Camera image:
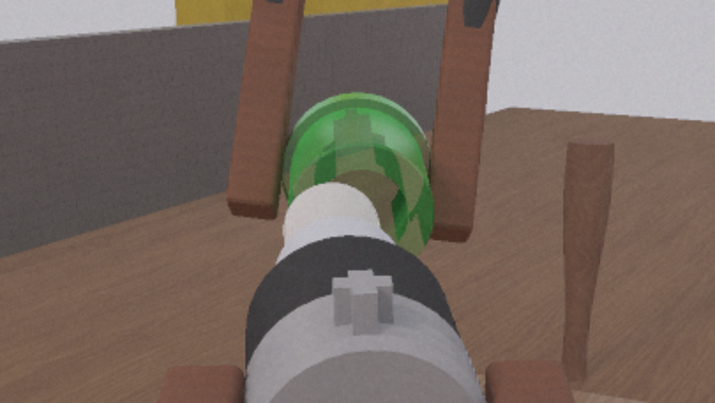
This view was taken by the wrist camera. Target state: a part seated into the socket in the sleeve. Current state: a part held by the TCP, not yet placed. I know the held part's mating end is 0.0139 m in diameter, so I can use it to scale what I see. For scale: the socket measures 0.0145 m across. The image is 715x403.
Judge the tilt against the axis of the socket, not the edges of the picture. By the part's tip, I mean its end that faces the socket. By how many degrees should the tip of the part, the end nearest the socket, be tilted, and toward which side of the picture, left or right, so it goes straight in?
3° to the right
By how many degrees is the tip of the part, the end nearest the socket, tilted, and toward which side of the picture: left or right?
3° to the left
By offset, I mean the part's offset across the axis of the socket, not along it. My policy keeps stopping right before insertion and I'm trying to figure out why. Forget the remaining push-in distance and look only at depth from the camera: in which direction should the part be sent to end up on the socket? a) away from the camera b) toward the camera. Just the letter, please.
a
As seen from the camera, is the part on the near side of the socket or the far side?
near
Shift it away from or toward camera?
Away
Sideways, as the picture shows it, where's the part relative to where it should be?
Too far left
